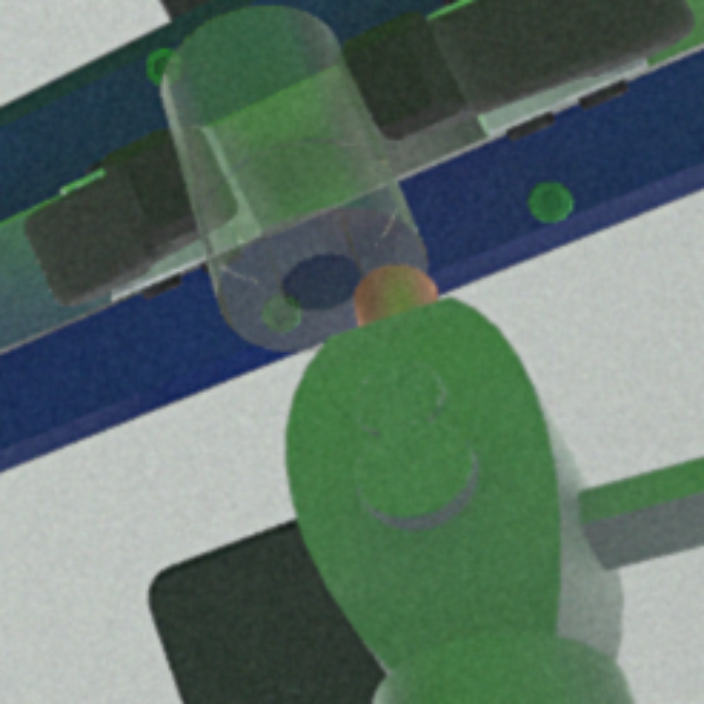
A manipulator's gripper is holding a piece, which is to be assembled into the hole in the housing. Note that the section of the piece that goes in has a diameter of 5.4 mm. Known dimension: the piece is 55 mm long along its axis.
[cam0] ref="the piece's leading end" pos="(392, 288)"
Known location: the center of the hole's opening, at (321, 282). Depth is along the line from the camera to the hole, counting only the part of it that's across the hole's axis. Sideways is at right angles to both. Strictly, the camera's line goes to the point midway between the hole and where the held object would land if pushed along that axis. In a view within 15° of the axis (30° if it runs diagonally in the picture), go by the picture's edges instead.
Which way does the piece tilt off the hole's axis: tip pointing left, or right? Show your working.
Tip at (392, 288)
20 mm back along its center line: (452, 522)
If it were straight, that would be at (484, 524)
The difference has a component of 29.2 px left
At about 17.58 px/mm, that's 29.2 / 17.58 = 1.7 mm
Its back end leans asin(1.7 / 20) = 5° that way, so its tip points right
=> right

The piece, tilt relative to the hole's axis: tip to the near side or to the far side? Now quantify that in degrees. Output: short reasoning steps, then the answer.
Tip at (392, 288)
20 mm back along its center line: (452, 522)
If it were straight, that would be at (484, 524)
The difference has a component of 8.6 px to the near side
At about 9.65 px/mm, that's 8.6 / 9.65 = 0.9 mm
Its back end leans asin(0.9 / 20) = 3° that way, so its tip points to the far side
=> 3° to the far side

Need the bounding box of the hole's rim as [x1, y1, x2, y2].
[280, 253, 363, 311]

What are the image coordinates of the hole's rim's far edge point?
(331, 308)

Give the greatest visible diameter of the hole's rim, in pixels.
84

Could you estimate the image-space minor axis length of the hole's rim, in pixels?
55

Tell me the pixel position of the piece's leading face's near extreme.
(384, 265)

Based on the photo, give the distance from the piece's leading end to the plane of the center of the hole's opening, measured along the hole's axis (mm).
2.3

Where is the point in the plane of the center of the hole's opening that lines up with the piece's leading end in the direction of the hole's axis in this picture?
(383, 264)
